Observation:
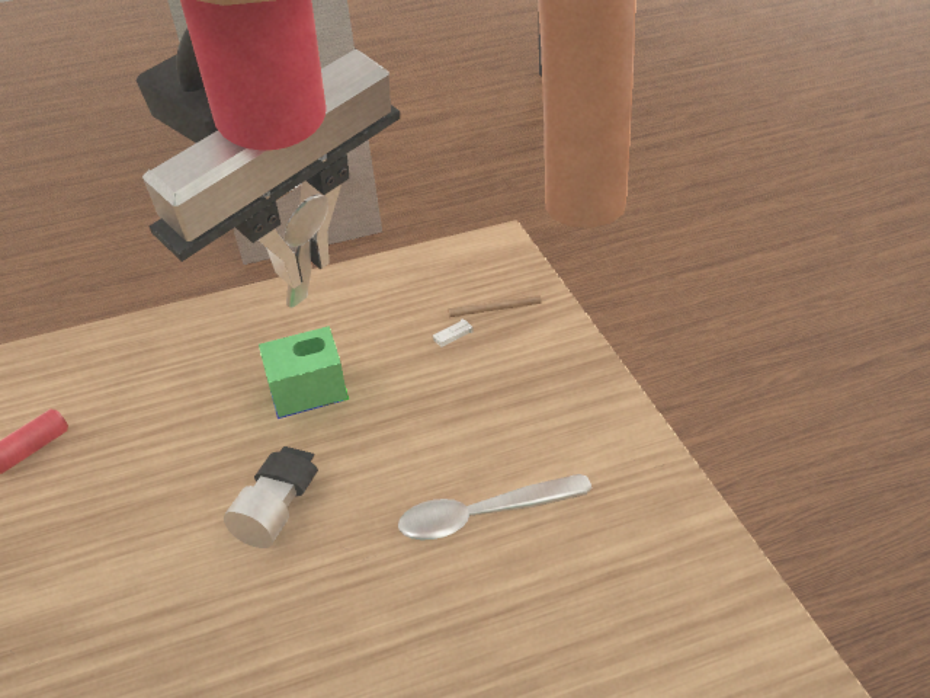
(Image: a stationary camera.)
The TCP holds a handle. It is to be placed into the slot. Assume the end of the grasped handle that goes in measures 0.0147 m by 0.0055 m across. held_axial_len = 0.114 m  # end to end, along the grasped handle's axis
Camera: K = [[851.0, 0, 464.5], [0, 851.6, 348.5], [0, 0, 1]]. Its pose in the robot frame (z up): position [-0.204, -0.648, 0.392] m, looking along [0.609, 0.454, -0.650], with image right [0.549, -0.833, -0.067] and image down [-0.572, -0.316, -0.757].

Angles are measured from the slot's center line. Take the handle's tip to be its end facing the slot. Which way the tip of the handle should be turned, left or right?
It should be turned to the right.
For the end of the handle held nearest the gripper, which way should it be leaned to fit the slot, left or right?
left
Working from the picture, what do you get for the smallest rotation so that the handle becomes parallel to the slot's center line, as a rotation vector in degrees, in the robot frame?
[-16, 3, -2]
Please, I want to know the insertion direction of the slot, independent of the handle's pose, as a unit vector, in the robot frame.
[0.17, 0.21, -0.96]
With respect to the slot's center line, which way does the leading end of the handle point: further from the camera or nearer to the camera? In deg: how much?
Further, 14°
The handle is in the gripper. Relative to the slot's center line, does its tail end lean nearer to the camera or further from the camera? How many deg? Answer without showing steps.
Nearer, 14°
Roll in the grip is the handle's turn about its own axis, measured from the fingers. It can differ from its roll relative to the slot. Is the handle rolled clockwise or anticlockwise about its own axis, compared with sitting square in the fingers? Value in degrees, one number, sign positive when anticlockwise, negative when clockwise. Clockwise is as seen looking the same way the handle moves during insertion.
0
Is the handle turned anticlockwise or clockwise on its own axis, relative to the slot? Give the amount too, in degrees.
Anticlockwise, 27°
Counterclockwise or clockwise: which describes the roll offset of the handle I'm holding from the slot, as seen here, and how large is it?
Counterclockwise, 27°.
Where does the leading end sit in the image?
(296, 301)
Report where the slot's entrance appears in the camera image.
(308, 346)
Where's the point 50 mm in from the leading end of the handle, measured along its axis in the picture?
(301, 262)
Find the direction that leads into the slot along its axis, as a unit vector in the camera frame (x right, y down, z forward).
[-0.02, 0.57, 0.82]
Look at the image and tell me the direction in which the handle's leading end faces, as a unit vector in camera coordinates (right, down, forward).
[-0.23, 0.38, 0.90]
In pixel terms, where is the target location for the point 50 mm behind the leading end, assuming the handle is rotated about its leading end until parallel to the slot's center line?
(283, 245)
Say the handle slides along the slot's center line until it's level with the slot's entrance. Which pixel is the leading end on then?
(306, 345)
